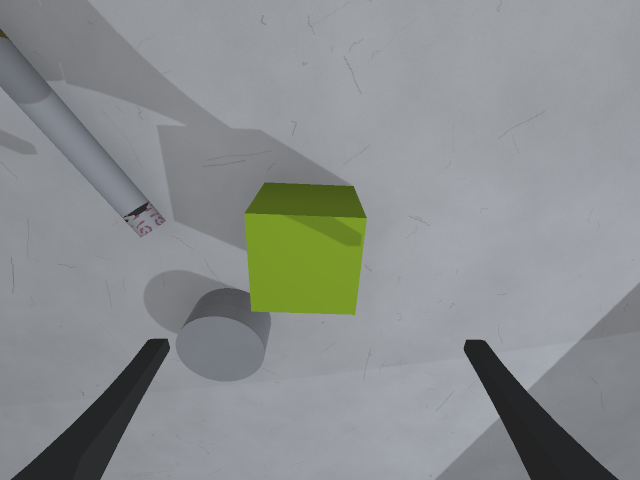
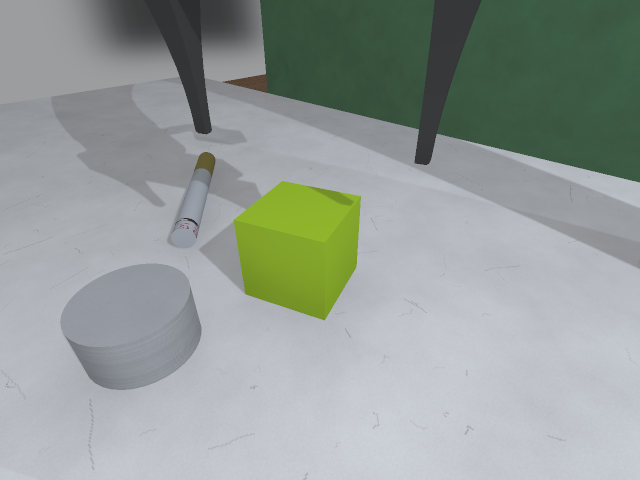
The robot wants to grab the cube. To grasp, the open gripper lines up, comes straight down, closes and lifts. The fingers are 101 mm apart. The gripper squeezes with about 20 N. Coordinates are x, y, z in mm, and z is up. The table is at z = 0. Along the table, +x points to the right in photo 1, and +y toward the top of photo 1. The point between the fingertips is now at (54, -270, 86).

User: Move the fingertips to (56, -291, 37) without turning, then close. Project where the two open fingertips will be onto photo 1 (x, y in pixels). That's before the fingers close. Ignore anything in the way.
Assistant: (223, 302) and (416, 303)

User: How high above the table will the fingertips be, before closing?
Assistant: 37 mm

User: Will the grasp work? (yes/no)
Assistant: no

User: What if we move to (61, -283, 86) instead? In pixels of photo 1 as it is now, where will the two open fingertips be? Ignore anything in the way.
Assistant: (195, 369) and (475, 370)

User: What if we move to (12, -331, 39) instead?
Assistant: (157, 361) and (332, 361)
